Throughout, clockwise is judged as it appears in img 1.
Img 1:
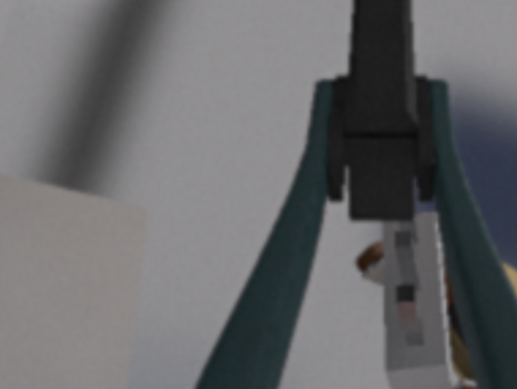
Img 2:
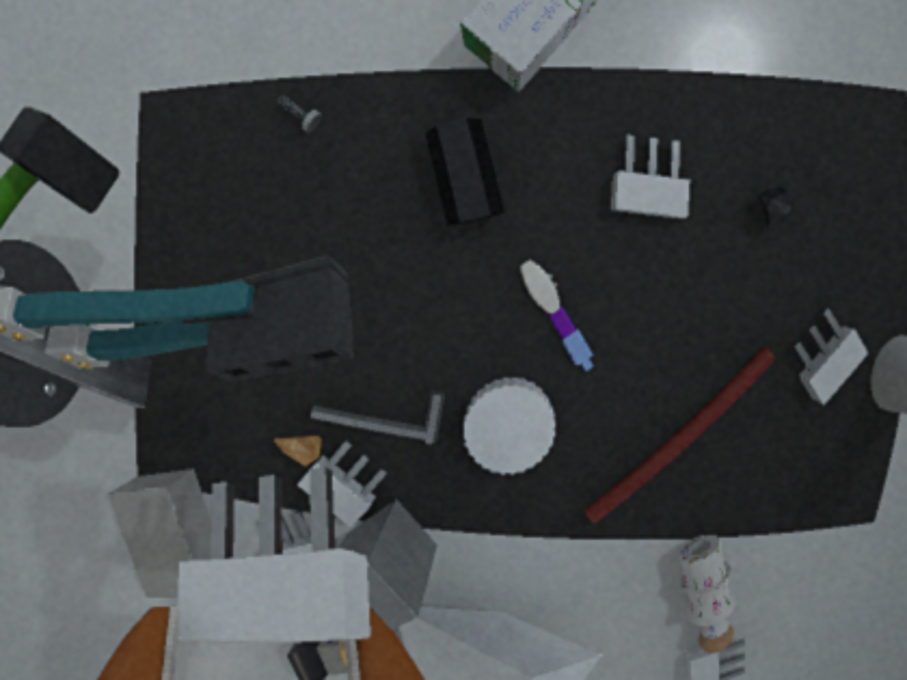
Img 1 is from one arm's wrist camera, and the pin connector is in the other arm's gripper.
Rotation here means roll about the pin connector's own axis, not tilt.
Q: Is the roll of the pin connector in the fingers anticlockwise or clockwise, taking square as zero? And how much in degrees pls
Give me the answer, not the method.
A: Clockwise, 30 deg
